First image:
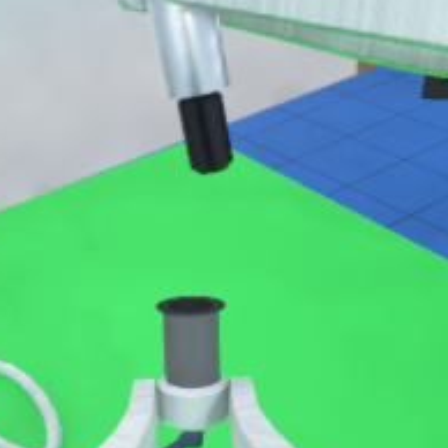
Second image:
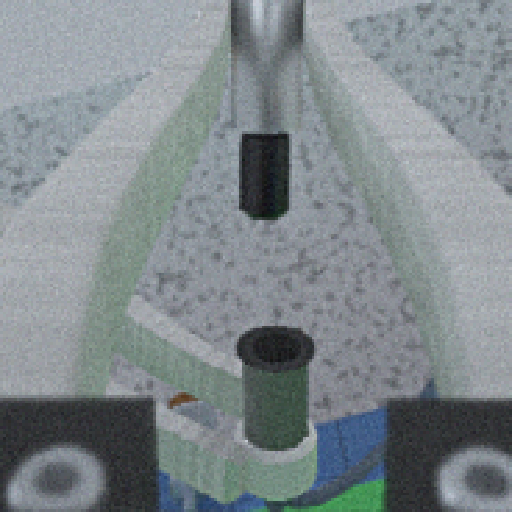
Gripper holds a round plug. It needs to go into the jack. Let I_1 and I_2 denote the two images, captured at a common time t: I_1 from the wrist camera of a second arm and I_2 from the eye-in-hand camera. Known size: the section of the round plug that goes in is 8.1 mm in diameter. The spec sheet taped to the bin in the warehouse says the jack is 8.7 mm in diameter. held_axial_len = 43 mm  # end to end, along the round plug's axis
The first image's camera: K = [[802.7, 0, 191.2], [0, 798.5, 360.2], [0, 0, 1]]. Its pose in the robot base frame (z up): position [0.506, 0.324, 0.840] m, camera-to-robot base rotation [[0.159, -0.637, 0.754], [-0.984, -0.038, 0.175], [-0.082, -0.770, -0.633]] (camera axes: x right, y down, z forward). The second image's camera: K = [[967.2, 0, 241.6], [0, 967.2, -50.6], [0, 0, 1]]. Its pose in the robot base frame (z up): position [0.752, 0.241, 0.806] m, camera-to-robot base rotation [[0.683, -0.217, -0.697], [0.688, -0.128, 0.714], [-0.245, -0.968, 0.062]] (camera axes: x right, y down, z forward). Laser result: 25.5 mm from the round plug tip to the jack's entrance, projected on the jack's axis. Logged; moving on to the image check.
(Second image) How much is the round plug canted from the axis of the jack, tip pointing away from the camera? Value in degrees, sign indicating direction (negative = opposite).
-11
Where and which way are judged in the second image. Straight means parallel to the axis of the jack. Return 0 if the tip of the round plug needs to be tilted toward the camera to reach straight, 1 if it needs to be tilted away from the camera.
1
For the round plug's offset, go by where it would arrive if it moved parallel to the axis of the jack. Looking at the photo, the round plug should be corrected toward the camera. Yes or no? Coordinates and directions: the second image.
No
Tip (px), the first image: (212, 169)
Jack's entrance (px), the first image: (190, 305)
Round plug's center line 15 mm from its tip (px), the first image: (196, 85)
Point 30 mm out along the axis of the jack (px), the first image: (186, 145)
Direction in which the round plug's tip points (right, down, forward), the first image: [0.20, 0.88, 0.43]
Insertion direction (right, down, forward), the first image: [0.03, 0.94, 0.35]
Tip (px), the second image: (264, 216)
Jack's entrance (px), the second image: (275, 347)
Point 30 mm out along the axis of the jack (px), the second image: (275, 178)
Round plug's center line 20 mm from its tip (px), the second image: (266, 88)
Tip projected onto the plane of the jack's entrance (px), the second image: (264, 363)
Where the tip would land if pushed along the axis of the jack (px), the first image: (214, 303)
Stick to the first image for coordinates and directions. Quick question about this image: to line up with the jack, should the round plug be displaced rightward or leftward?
It should be displaced leftward.
